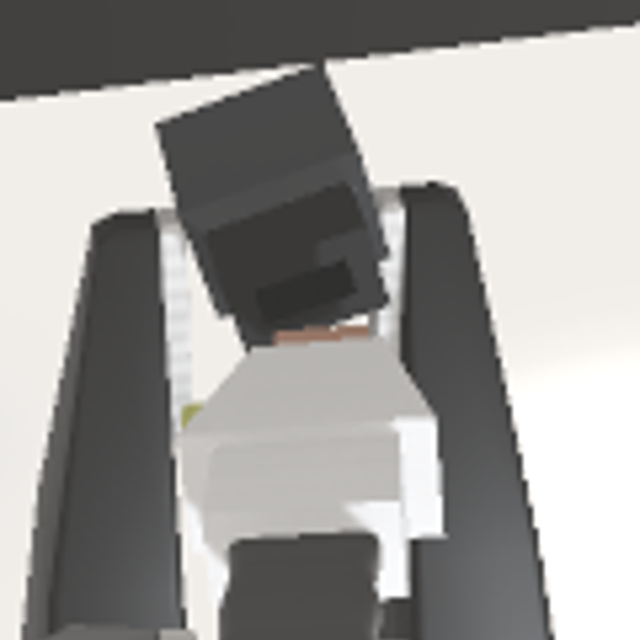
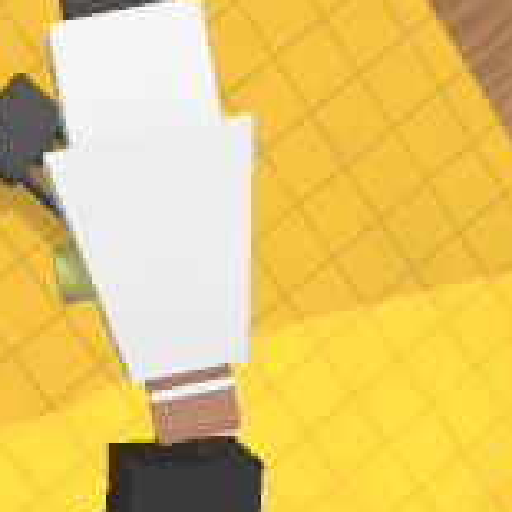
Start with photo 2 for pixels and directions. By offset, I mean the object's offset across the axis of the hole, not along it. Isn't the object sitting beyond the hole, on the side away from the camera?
No
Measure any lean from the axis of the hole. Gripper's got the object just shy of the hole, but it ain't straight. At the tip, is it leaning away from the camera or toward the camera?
Toward
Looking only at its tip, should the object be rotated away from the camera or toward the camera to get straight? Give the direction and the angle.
Away from the camera, 12.4°
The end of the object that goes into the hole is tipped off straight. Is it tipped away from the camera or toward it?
toward
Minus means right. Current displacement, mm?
-1.2 mm
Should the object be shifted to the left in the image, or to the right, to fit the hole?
It should be shifted to the left.
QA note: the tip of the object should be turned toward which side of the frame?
Left
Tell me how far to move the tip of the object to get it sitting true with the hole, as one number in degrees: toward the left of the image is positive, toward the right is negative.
13.9°
